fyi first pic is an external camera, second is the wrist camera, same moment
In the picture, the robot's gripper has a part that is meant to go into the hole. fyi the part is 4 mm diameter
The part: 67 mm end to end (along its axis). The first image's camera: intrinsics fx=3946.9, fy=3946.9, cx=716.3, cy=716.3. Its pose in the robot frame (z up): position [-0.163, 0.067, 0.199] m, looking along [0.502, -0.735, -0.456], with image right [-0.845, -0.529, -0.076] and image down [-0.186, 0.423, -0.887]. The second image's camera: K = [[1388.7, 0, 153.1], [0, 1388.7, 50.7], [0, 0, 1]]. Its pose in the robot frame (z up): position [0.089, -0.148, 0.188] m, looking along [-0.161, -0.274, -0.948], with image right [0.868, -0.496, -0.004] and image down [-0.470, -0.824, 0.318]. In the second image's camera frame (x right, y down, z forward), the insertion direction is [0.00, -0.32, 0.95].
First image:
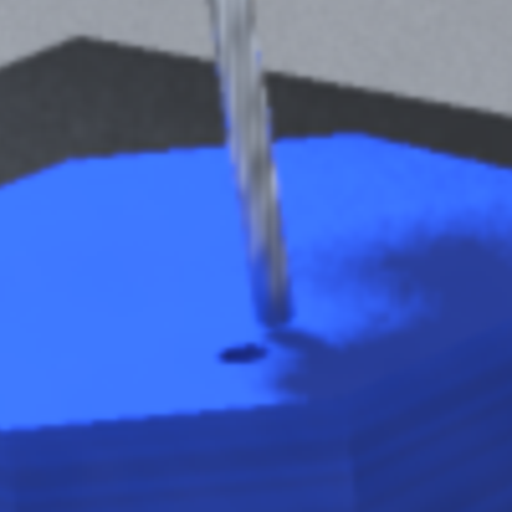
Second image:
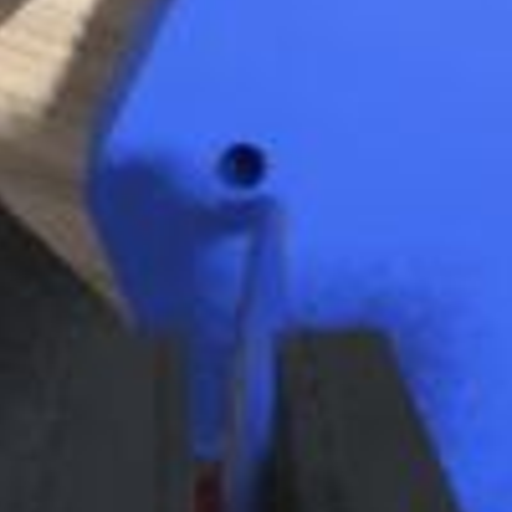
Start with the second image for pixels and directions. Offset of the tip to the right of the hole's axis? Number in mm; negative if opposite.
2
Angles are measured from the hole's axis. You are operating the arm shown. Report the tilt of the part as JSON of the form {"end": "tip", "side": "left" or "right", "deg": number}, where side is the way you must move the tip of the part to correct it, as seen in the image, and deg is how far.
{"end": "tip", "side": "left", "deg": 6}
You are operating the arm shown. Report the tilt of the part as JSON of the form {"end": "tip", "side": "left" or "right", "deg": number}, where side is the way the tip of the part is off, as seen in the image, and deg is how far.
{"end": "tip", "side": "right", "deg": 6}
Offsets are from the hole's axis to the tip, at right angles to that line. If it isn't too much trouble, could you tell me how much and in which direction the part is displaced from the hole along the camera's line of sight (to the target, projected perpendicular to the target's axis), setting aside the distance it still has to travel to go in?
5 mm away from the camera
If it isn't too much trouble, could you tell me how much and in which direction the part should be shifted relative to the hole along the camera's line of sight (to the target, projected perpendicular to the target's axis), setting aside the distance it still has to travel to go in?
5 mm toward the camera
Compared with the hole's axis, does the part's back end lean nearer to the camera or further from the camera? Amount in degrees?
nearer, 4°
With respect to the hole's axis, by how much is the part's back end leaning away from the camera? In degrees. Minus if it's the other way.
-4
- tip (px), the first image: (275,317)
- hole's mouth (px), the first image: (244,354)
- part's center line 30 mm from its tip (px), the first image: (234,28)
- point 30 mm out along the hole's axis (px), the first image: (201,49)
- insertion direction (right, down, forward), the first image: [0.08, 0.89, 0.46]
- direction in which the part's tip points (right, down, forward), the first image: [0.06, 0.82, 0.56]
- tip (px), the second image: (272,217)
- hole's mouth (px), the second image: (242,166)
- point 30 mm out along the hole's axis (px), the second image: (264,319)
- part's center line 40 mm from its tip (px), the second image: (250,434)
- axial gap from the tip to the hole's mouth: 2 mm
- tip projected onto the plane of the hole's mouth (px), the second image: (270,210)
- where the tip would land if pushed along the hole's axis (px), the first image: (277,333)
